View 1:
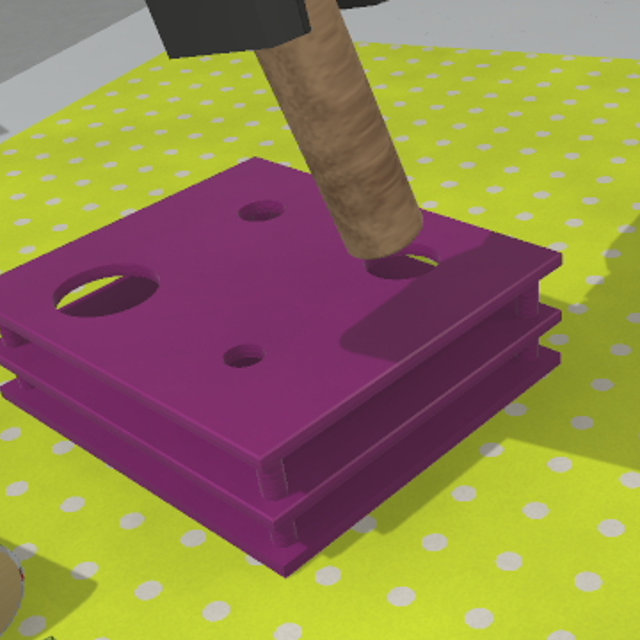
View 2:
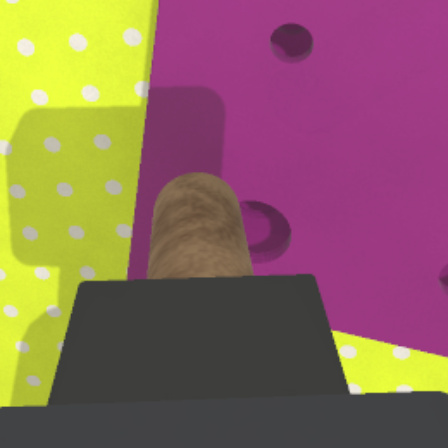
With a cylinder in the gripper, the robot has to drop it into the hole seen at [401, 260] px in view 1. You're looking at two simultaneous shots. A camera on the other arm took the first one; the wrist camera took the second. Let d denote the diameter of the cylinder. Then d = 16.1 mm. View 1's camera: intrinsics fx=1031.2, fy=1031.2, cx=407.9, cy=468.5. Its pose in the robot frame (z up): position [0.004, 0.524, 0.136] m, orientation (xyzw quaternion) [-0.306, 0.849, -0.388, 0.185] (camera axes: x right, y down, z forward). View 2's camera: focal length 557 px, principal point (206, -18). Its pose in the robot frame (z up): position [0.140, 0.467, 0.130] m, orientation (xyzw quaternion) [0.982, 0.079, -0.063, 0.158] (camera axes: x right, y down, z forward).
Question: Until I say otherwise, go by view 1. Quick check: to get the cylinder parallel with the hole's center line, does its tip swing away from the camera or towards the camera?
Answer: towards
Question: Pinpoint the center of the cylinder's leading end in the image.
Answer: (386, 237)
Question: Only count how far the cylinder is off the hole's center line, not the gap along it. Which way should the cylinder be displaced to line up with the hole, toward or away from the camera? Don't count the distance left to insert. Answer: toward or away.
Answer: away
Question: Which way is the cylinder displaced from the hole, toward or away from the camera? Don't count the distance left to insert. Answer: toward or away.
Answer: toward
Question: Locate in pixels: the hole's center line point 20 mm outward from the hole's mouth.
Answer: (393, 173)
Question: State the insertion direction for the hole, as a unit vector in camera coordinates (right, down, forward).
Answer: [0.08, 0.77, 0.63]
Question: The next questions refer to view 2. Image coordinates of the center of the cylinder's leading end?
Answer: (196, 211)
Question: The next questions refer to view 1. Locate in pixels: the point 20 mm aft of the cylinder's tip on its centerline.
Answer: (346, 146)
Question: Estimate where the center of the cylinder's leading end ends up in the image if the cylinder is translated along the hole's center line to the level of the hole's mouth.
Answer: (393, 307)
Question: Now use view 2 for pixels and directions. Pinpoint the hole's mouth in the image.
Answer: (252, 232)
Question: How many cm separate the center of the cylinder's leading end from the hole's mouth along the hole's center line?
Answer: 1.58 cm
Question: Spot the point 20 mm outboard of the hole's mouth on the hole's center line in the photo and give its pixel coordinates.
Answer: (245, 310)
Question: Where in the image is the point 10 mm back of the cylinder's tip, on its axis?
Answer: (198, 241)
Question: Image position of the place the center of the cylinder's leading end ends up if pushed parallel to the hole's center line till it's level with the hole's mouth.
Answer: (208, 160)
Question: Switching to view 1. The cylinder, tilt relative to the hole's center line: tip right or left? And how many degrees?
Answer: 16 deg right
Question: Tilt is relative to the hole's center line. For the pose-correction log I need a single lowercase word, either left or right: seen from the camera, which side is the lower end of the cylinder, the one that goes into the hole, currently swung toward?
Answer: right
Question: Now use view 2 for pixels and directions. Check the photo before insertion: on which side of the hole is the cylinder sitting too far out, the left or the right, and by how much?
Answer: The left, 11.8 mm
